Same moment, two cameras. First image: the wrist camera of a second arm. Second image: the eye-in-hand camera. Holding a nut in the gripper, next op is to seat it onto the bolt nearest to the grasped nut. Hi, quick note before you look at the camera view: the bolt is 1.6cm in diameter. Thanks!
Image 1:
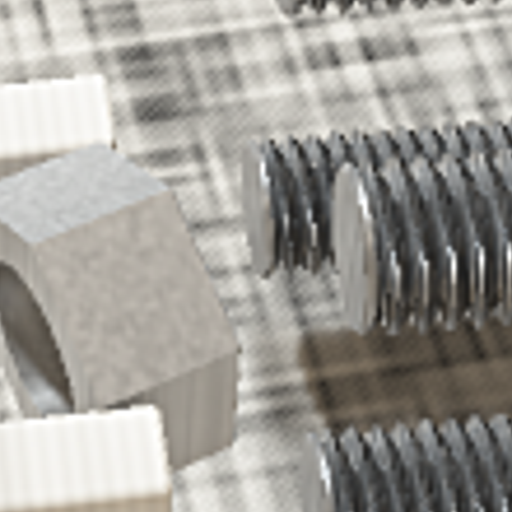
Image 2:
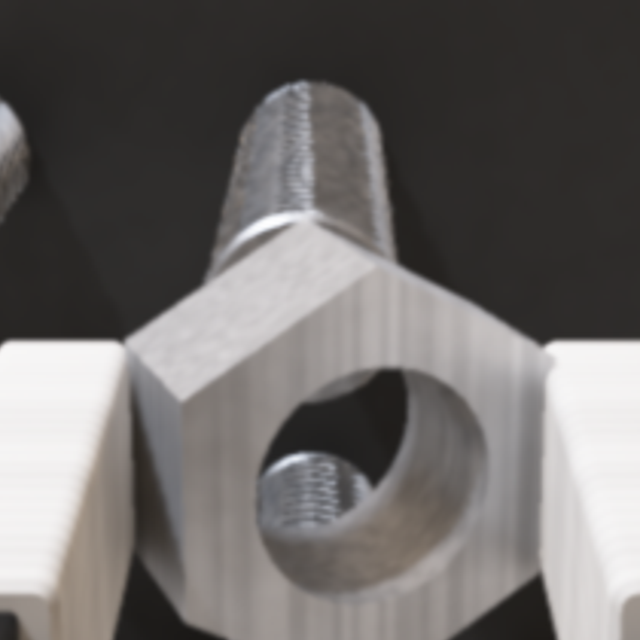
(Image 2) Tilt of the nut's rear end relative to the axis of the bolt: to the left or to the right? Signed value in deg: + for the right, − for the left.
21
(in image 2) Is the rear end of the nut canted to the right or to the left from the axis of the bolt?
right
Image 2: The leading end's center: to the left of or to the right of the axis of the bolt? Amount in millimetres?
0 mm
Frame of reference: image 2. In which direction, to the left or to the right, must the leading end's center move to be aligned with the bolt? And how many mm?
0 mm
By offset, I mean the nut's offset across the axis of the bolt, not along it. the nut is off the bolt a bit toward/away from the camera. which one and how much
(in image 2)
away, 4 mm
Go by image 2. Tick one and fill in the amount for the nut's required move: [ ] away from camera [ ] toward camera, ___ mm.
Toward camera, 4 mm
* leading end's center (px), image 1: x=168, y=290
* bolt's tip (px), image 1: x=347, y=249
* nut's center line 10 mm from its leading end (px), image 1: x=69, y=332
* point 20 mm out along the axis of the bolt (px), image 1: x=125, y=268
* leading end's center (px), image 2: x=302, y=421
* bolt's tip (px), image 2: x=302, y=310
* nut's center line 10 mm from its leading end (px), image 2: x=354, y=468
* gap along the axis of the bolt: 16 mm
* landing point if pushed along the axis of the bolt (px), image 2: x=306, y=354
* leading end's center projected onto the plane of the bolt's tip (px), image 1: x=345, y=275
